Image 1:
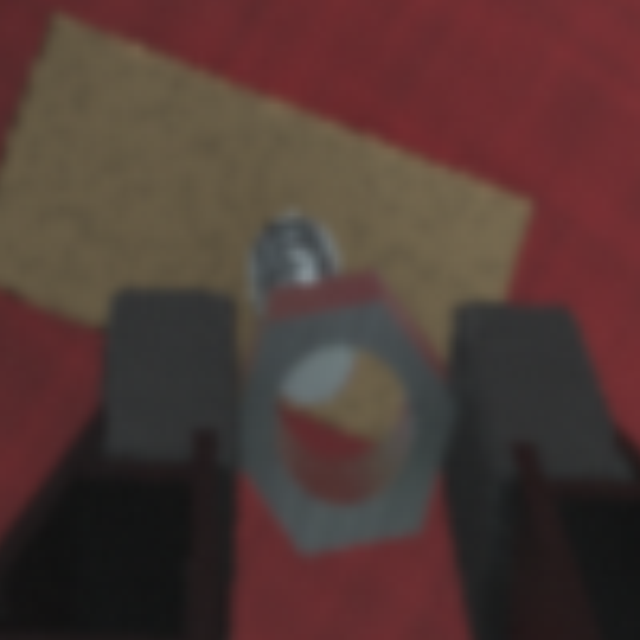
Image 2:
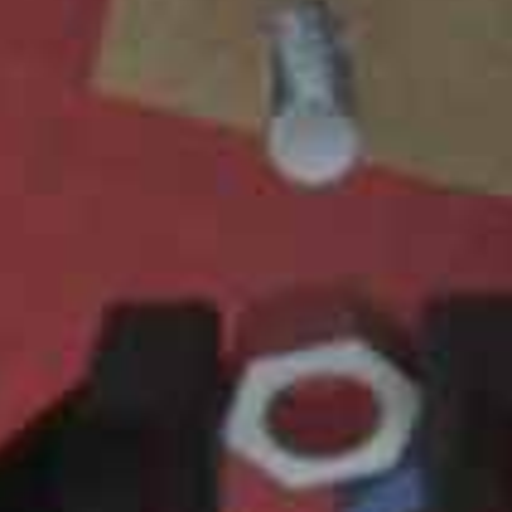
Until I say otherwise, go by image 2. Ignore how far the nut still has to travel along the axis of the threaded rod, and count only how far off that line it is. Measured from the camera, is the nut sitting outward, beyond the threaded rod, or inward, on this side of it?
Outward

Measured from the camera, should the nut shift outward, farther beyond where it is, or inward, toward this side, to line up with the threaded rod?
Inward
